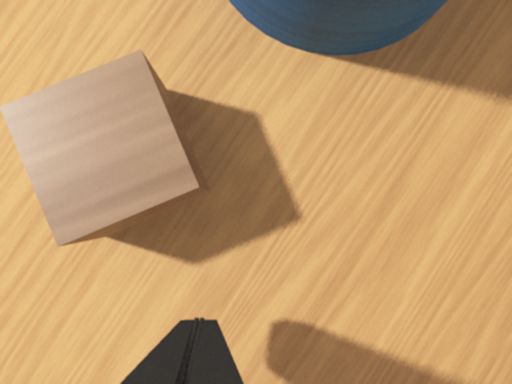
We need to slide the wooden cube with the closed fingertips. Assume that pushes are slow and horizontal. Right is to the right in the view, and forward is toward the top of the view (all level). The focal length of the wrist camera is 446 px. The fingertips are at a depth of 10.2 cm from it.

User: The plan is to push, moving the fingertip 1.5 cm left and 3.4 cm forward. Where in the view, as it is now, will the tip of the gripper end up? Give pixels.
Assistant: (134, 197)

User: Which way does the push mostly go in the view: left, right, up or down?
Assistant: up

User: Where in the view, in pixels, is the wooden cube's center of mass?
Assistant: (120, 155)

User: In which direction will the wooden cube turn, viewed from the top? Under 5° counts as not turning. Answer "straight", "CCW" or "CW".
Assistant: straight

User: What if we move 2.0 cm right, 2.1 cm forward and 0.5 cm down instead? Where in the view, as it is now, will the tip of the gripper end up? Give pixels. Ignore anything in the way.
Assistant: (285, 251)
